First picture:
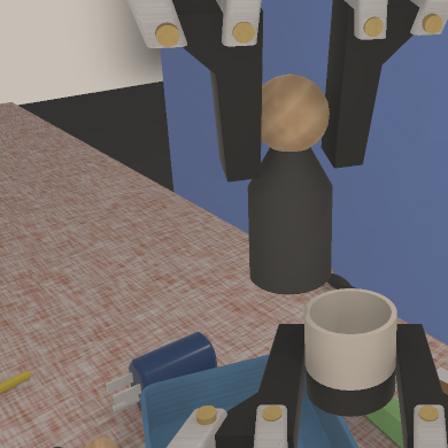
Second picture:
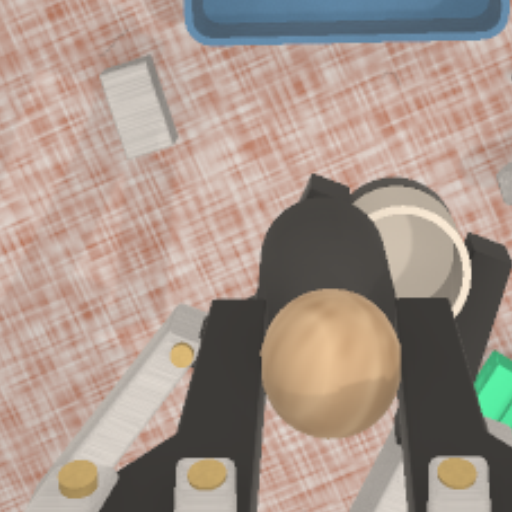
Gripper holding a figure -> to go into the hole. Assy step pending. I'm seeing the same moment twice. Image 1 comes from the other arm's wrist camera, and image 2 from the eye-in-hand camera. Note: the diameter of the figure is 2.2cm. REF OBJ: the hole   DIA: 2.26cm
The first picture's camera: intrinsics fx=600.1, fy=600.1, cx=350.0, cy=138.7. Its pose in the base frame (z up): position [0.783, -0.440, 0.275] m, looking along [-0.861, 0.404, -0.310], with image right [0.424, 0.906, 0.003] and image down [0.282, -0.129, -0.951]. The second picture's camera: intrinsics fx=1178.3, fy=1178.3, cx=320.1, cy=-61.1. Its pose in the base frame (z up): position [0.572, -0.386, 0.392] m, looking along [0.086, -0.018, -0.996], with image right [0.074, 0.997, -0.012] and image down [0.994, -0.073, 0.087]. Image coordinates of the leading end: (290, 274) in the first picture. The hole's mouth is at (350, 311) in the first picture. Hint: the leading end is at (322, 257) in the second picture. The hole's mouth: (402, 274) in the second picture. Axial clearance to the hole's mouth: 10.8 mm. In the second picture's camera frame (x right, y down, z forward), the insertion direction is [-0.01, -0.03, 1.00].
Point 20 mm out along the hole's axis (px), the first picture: (350, 244)
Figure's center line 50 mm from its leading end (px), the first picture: (290, 93)
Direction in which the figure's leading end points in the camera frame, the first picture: [-0.02, 0.96, 0.27]
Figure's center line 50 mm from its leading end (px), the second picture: (332, 378)
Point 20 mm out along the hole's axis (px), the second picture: (411, 310)
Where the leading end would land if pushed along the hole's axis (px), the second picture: (322, 240)
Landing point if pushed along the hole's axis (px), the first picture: (291, 310)

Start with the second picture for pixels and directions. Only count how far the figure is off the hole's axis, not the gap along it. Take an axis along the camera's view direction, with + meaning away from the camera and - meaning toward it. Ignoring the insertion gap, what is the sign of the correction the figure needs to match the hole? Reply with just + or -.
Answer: +

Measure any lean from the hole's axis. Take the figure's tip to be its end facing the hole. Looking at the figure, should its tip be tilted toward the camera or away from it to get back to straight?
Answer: away
